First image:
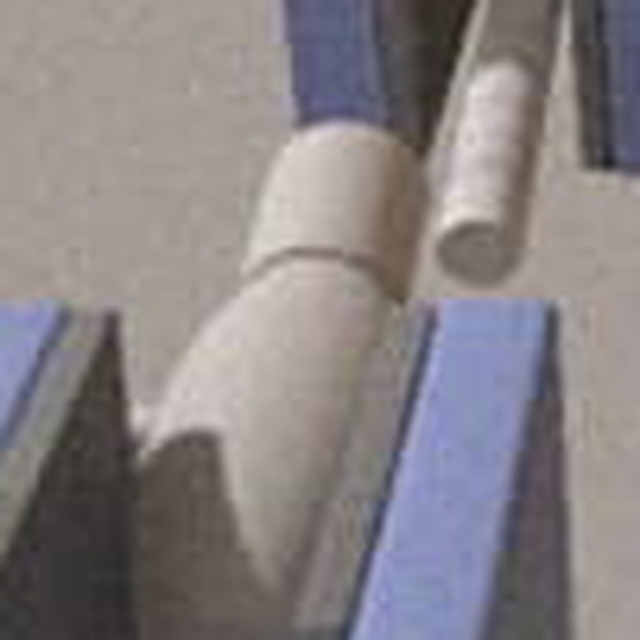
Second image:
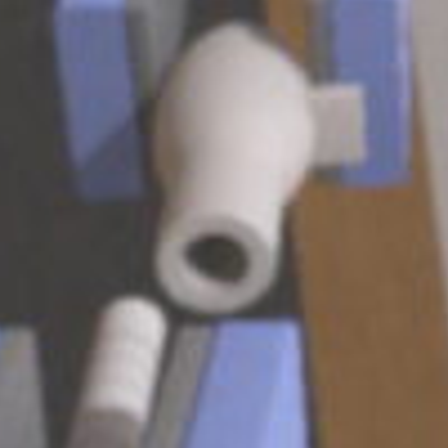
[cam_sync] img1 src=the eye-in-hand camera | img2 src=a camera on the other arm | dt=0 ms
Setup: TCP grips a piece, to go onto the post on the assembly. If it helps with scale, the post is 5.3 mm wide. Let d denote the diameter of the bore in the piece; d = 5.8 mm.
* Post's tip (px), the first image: (478, 253)
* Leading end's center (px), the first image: (351, 185)
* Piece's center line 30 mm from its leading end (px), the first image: (265, 542)
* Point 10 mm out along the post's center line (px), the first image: (458, 365)
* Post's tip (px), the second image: (131, 328)
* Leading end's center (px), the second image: (215, 263)
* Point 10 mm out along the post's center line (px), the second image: (144, 268)
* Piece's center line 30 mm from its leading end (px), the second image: (238, 103)
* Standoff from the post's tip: 0.2 mm
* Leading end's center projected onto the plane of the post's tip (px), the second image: (215, 264)
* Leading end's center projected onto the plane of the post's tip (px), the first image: (352, 182)
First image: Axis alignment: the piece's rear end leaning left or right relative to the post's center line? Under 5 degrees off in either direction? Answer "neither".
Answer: neither
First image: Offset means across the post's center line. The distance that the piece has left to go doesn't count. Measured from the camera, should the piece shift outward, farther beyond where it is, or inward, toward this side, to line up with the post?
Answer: Outward
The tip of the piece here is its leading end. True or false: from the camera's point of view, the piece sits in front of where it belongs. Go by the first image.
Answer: True
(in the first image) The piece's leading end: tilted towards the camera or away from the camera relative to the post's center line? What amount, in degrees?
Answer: Away, 0.9 degrees
